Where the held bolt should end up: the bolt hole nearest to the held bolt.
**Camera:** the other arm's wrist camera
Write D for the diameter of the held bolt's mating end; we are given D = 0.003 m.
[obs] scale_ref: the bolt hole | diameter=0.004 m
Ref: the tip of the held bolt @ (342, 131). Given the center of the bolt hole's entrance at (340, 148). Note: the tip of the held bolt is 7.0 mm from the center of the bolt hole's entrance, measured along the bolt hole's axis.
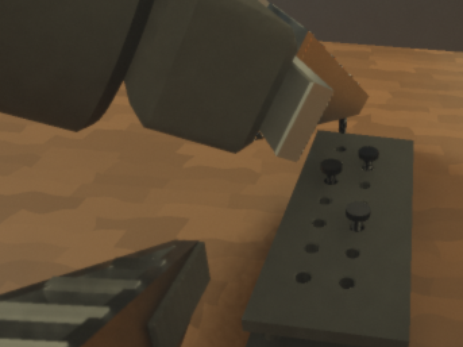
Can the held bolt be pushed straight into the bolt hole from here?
Yes. It's lined up and straight, so push it straight in.
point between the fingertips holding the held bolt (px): (353, 96)
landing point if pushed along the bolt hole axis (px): (341, 148)
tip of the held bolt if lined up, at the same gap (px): (341, 131)
